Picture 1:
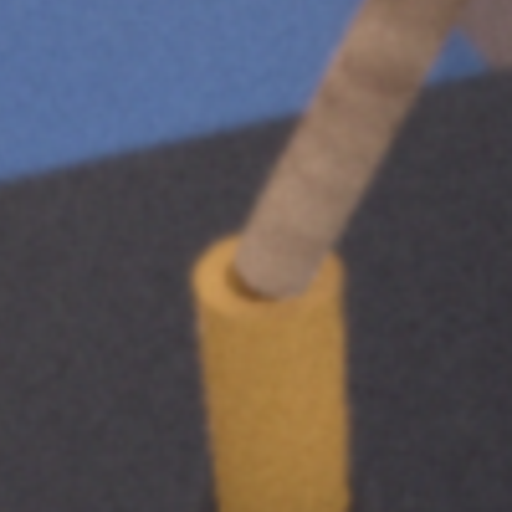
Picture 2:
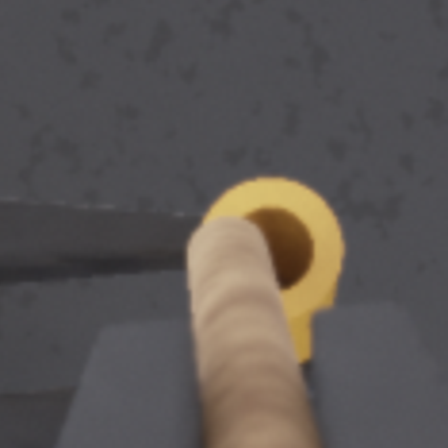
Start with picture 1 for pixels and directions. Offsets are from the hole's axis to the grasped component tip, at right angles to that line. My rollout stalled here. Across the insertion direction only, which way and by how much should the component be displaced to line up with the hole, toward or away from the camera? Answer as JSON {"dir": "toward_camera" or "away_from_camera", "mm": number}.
{"dir": "away_from_camera", "mm": 4}
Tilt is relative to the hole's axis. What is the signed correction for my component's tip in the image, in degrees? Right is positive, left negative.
25°
